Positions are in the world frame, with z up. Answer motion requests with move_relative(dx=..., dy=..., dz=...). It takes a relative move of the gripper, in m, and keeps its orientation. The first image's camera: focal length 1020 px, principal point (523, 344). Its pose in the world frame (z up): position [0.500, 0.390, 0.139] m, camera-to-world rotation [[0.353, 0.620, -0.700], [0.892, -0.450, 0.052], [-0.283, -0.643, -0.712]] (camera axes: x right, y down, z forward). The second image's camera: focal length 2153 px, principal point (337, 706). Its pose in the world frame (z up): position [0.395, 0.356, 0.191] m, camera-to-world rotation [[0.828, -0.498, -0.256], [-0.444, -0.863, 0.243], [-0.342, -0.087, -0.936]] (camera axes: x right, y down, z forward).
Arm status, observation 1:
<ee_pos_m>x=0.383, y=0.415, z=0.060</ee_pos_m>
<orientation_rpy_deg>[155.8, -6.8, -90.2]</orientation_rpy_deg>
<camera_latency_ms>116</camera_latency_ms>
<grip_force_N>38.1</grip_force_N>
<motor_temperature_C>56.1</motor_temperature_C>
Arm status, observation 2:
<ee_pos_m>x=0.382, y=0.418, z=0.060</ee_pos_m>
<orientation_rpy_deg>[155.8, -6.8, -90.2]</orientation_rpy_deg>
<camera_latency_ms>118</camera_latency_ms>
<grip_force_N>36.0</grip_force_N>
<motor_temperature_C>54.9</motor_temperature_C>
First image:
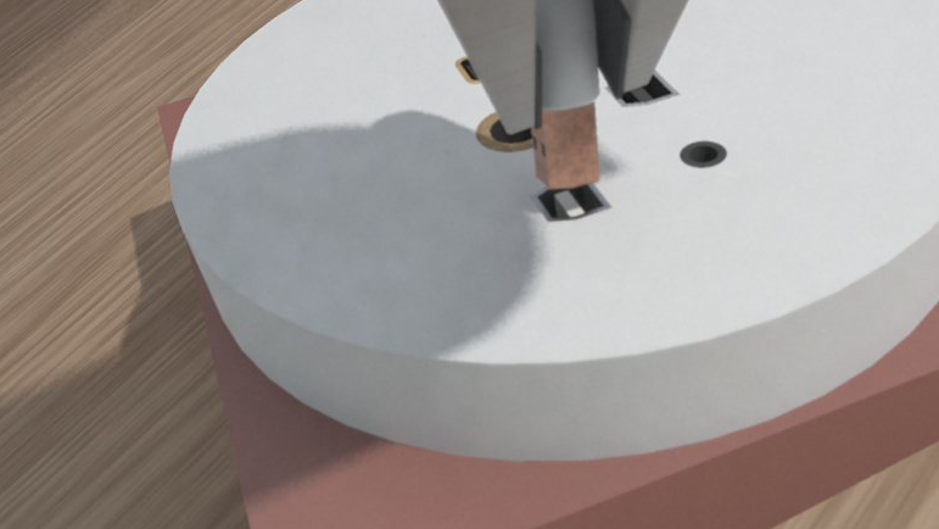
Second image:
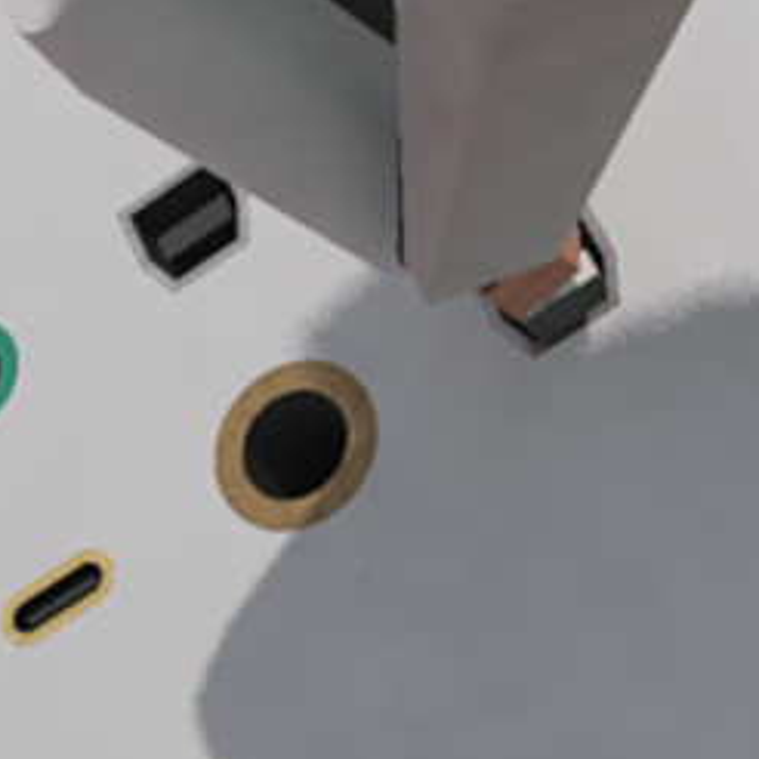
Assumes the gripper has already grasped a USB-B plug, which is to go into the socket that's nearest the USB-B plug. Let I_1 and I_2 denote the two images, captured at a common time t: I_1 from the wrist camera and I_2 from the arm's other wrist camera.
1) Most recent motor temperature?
54.9 C
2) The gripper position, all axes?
x=0.382, y=0.418, z=0.060
